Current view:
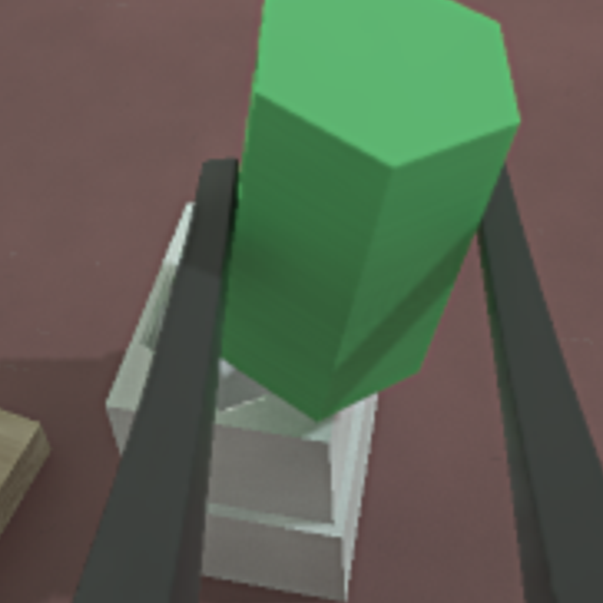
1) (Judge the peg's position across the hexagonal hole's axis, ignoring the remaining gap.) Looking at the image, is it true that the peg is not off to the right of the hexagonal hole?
No

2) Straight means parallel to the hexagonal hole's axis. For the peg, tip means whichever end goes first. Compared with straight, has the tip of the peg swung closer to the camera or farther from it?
farther

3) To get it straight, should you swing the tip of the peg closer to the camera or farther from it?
closer

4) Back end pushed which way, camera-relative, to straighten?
Away from the camera.

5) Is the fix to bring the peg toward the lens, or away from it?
Away from the lens, 10.8 mm.

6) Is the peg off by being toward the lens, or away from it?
Toward the lens, 10.8 mm.

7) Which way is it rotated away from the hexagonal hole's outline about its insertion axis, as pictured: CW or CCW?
CCW

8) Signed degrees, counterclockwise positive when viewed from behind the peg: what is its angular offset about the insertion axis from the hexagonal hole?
+10.5

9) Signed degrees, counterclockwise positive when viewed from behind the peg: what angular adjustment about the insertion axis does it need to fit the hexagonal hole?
-10.5

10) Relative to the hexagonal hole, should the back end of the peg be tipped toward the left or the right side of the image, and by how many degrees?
Toward the left side, 10.2 degrees

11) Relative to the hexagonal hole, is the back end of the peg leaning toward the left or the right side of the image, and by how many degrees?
Toward the right side, 10.2 degrees
